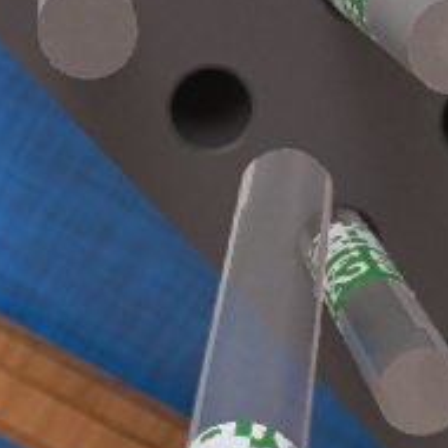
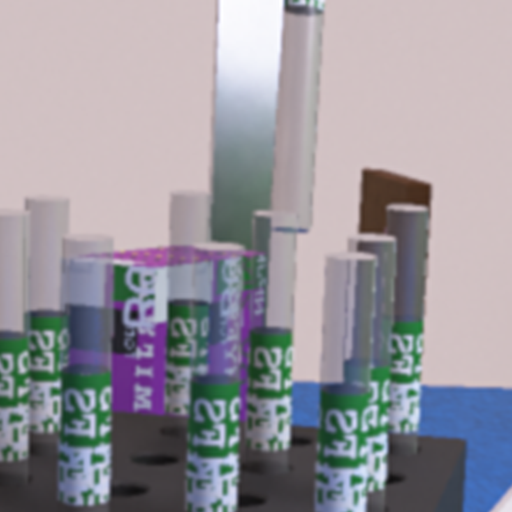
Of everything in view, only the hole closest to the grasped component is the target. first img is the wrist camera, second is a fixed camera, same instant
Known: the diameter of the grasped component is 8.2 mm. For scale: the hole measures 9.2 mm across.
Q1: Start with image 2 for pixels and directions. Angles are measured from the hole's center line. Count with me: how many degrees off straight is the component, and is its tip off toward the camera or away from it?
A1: 17 degrees, toward the camera.

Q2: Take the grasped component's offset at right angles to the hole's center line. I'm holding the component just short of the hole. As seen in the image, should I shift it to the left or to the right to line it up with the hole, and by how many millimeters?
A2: To the right, 1.5 mm

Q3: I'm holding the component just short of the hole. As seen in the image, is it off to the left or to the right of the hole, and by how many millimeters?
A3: To the left, 1.5 mm

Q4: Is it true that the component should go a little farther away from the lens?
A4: Yes

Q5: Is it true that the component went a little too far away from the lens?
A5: No
